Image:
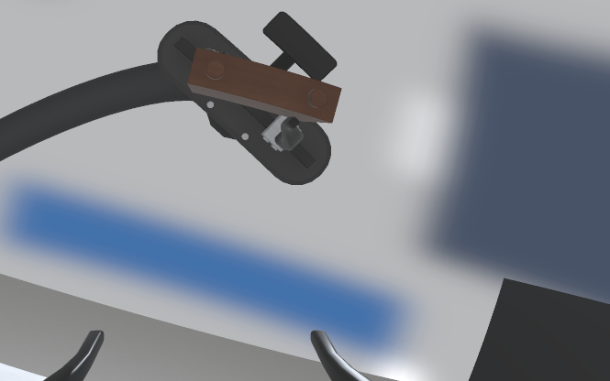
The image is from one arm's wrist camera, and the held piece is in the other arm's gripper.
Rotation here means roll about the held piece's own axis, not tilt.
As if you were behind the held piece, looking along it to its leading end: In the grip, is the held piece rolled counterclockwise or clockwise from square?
clockwise
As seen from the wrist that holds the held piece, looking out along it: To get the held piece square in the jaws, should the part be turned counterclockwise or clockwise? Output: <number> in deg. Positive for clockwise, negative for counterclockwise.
-29
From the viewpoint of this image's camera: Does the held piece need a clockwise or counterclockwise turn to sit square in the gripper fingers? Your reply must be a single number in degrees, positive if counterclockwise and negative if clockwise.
-29
